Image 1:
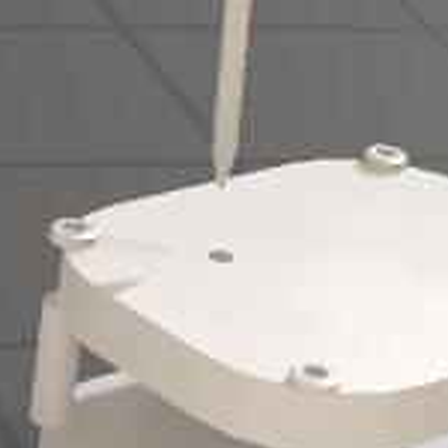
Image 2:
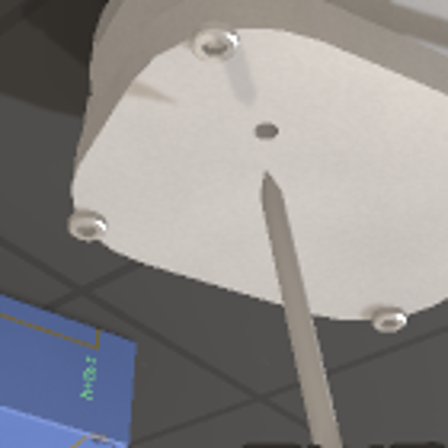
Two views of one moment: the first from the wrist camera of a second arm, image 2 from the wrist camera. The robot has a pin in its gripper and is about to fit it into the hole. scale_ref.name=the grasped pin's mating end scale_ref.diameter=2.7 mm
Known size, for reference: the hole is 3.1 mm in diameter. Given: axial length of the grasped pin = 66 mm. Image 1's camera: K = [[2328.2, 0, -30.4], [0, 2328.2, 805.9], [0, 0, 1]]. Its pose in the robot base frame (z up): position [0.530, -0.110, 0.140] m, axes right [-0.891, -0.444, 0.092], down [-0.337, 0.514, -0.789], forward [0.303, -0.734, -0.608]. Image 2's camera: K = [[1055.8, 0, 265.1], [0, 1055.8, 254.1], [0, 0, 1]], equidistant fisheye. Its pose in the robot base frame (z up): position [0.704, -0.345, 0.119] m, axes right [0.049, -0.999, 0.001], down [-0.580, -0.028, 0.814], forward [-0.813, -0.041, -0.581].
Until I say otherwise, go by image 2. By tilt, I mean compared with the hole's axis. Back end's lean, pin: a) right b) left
a
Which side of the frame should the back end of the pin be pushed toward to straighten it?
Left
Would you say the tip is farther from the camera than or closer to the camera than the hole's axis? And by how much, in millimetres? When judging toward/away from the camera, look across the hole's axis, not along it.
1.3 mm closer
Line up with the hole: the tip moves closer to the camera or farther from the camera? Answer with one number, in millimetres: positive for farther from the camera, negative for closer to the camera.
1.3
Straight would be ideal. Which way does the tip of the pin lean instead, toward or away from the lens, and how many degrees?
Away from the lens, 7°
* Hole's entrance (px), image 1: (220, 256)
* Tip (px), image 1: (220, 189)
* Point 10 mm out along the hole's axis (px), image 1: (234, 172)
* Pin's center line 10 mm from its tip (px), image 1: (229, 97)
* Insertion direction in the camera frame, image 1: [-0.09, 0.79, 0.61]
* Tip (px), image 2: (266, 171)
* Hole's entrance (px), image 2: (266, 131)
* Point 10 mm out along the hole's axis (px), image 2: (266, 193)
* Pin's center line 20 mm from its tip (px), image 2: (294, 298)
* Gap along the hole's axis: 7.7 mm
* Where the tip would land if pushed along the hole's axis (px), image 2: (266, 124)
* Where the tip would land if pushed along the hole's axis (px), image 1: (210, 253)
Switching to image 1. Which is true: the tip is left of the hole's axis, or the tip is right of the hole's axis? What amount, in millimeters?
1.2 mm left
